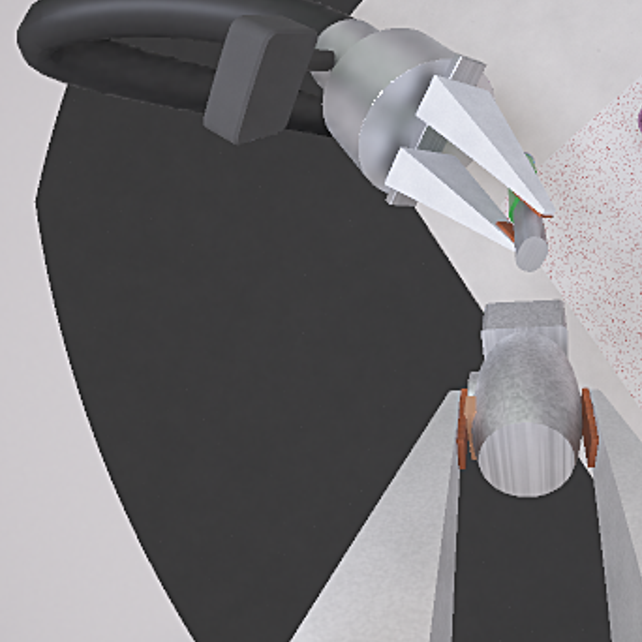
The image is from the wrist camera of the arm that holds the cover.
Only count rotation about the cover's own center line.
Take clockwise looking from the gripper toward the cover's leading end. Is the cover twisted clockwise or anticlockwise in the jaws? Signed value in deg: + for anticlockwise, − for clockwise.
+4
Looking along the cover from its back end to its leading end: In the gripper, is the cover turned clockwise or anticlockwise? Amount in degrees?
Anticlockwise, 4°
